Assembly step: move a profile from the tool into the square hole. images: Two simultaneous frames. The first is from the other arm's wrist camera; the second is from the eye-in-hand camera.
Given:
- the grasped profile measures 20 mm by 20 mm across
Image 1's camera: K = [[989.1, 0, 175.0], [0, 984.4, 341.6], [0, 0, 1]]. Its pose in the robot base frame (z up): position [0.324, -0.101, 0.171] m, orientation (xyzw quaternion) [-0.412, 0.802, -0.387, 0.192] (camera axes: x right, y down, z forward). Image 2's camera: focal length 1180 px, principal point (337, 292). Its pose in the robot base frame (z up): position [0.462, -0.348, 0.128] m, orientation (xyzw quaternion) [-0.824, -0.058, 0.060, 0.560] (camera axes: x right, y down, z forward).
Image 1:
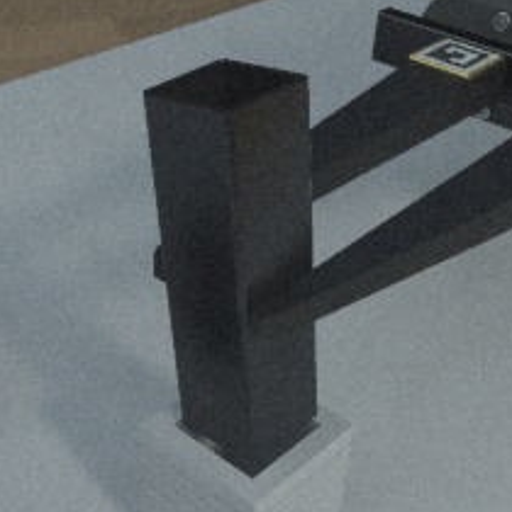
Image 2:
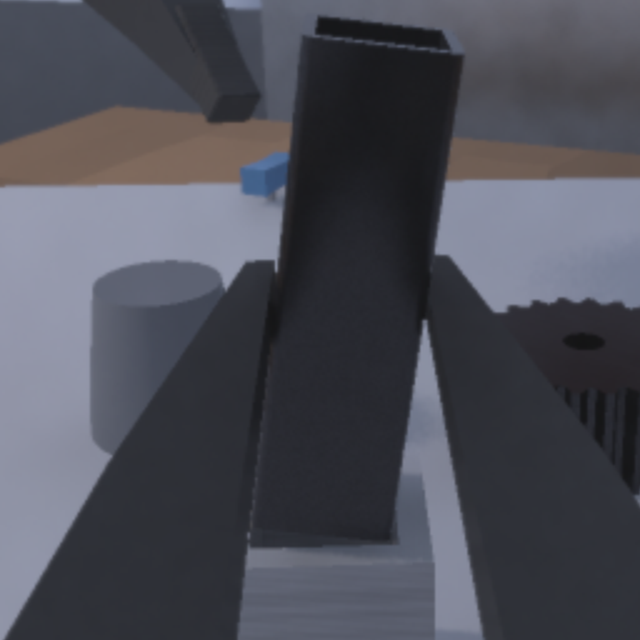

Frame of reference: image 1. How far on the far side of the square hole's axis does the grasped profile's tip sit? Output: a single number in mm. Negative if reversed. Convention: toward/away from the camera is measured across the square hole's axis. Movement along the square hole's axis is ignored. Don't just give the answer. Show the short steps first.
Image 1: bottom at (249, 417), square hole at (247, 424)
Image 2: bottom at (322, 498), square hole at (323, 506)
Let g be the gap along the axis, d the offset away from image 1's camera, and s the offset to the right in image 1
s ≈ 0.4 mm
In image 1 it looks 1.4 mm out along the axis: 0.73 g + 0.69 d = 1.4
In image 2 it looks 1.2 mm out along the axis: 0.85 g - 0.42 d - 0.31 s = 1.2
Solving: g = 1.7 mm, d = 0.3 mm
Answer: 0.3

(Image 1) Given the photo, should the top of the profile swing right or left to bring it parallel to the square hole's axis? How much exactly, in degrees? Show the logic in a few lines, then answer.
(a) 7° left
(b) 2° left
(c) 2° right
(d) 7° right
Bottom at (249, 417)
50 mm back along its center line: (232, 189)
If it were straight, that would be at (267, 201)
The difference has a component of 35.4 px left
At about 5.88 px/mm, that's 35.4 / 5.88 = 6.0 mm
Its top leans asin(6.0 / 50) = 7° that way, so its bottom points right
Answer: d

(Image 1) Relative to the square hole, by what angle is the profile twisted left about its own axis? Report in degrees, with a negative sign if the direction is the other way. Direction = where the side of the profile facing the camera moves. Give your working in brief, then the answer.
Across its bottom, its midline runs from (213, 399) to (288, 437)
Matched to the square hole, that would run from (213, 400) to (288, 437)
So it's rolled about 1° left
Answer: 1

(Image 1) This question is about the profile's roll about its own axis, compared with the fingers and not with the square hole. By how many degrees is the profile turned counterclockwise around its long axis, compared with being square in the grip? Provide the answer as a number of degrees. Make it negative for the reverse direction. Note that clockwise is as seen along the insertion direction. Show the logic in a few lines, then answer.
Across its bottom, its midline runs from (213, 399) to (288, 437)
Square in the fingers, that would run from (213, 400) to (288, 437)
So it's rolled about 1° clockwise
Answer: -1

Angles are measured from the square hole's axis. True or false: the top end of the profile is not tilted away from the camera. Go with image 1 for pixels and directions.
False

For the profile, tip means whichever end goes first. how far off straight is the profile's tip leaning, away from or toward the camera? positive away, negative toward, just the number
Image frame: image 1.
-5°

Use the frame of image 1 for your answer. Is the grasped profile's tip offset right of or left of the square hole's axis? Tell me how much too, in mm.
0.4 mm right
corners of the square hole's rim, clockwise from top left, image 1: (172, 424), (242, 376), (321, 424), (252, 479)
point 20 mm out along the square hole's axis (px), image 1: (253, 347)
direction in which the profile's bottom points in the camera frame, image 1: [0.10, 0.83, 0.54]
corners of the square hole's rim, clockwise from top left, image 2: (257, 472), (391, 468), (398, 544), (248, 549)
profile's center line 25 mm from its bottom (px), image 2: (341, 344)
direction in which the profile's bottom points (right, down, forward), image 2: [-0.11, 0.93, 0.36]
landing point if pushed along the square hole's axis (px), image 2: (322, 508)
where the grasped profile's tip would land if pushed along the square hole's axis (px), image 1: (249, 424)
